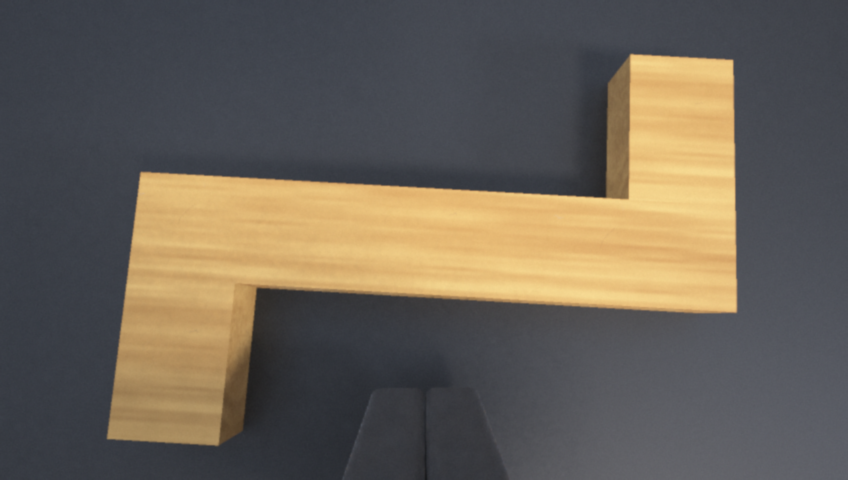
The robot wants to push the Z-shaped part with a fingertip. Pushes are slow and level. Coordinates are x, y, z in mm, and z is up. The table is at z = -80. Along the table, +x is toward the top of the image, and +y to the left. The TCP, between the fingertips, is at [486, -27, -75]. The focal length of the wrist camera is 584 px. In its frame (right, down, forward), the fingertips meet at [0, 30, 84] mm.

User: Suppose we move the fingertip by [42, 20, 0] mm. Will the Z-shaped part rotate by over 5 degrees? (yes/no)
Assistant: yes

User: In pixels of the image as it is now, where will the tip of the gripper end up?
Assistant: [294, 168]

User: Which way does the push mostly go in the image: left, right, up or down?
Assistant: up

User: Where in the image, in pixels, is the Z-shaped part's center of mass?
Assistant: [433, 245]

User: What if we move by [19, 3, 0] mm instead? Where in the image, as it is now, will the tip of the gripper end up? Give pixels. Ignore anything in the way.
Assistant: [407, 318]

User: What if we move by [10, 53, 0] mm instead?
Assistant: [64, 377]
